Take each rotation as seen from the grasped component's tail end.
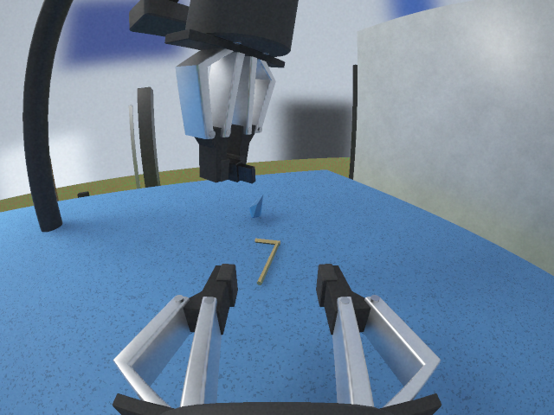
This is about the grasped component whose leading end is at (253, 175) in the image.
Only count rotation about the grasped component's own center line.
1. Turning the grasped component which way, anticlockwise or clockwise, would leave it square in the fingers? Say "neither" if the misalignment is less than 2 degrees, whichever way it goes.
anticlockwise
